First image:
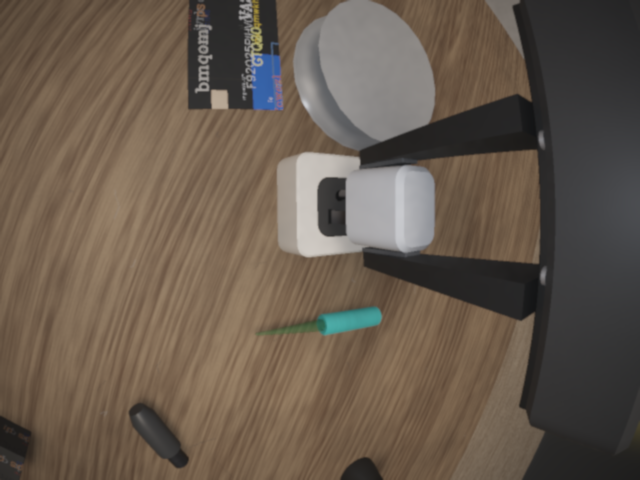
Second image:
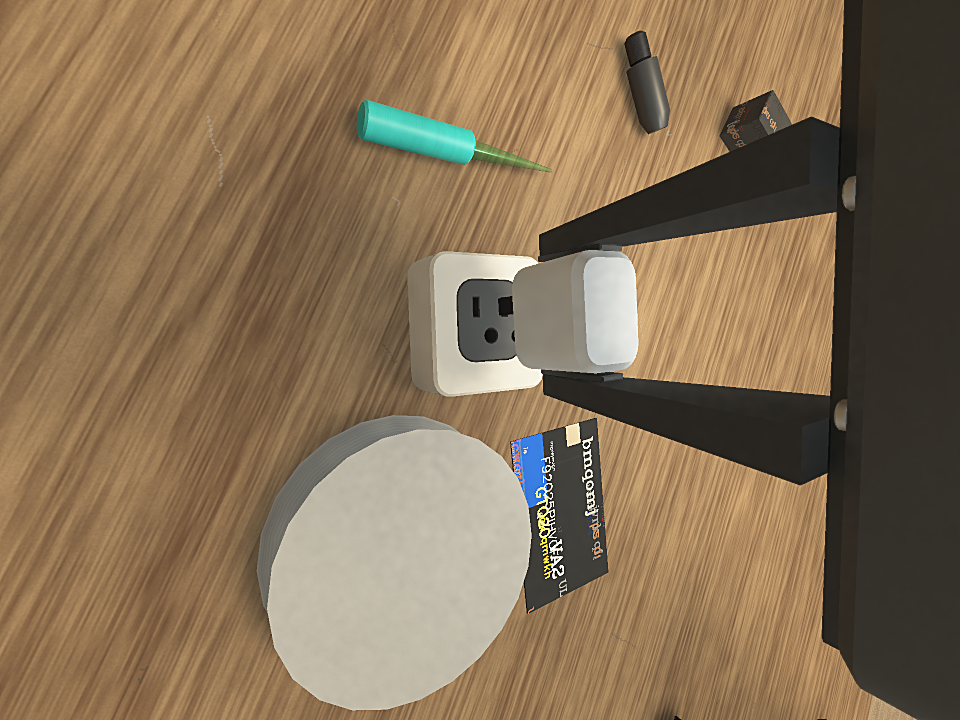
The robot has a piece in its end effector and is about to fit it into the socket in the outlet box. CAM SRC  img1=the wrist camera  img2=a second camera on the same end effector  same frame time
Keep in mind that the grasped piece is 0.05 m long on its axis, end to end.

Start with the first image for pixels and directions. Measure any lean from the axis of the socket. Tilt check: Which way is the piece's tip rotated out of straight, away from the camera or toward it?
The tip is rotated 2° toward the camera.
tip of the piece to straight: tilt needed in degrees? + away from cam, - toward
+2°
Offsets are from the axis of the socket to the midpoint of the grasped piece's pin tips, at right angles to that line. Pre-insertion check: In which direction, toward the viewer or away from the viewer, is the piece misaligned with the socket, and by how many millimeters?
Toward the viewer, 5 mm
